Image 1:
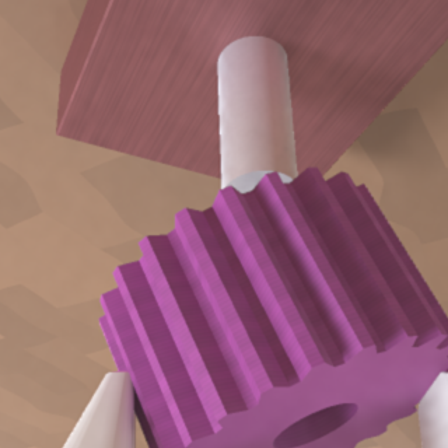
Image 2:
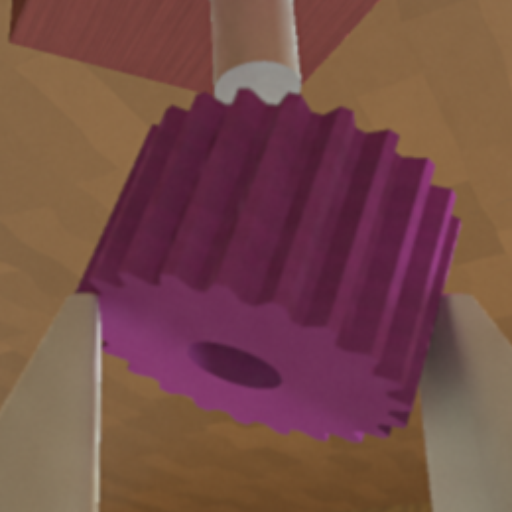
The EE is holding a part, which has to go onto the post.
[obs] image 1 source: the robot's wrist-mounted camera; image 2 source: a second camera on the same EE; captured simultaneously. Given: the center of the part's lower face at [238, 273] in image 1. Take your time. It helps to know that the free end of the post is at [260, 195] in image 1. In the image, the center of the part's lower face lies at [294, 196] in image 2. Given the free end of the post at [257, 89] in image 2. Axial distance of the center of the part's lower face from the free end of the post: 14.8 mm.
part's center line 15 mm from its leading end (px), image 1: [284, 365]
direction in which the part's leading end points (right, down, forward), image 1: [-0.36, -0.83, 0.42]
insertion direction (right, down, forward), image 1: [0.00, -0.90, 0.44]
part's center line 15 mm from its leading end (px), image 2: [257, 299]
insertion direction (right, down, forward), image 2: [0.00, -0.90, 0.44]
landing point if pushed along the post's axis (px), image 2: [285, 100]
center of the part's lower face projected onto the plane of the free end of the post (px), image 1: [234, 185]
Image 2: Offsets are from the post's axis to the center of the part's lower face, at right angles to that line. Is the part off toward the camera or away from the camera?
away from the camera
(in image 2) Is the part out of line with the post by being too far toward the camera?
No
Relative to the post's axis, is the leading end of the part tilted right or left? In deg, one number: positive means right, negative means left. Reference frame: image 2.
21
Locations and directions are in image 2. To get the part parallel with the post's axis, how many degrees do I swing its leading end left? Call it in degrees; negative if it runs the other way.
21
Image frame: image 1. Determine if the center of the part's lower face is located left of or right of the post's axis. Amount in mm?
3.7 mm left
